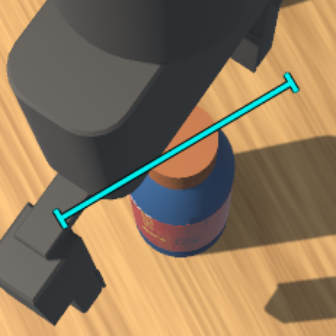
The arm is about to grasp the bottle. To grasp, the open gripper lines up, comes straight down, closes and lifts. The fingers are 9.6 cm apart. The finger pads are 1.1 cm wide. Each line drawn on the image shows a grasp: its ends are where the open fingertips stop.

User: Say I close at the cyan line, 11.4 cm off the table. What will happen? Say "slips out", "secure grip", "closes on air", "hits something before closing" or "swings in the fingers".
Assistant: secure grip
